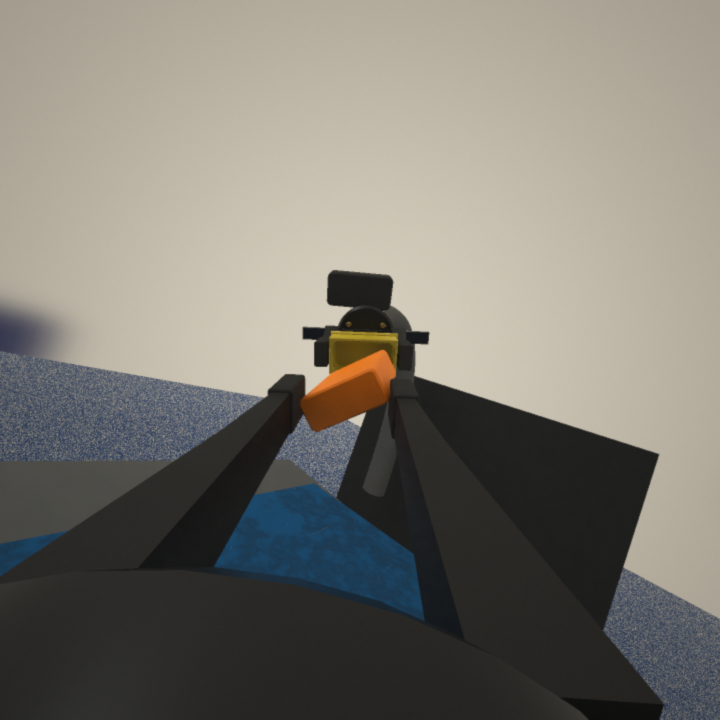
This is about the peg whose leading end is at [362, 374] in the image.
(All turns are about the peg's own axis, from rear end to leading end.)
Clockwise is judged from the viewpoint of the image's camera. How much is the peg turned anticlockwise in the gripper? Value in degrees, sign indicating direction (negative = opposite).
+28
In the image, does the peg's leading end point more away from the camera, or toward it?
Away
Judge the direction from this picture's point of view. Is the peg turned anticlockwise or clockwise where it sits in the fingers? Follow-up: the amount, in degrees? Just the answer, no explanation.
Anticlockwise, 28°
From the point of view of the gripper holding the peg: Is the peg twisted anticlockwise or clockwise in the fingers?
Anticlockwise
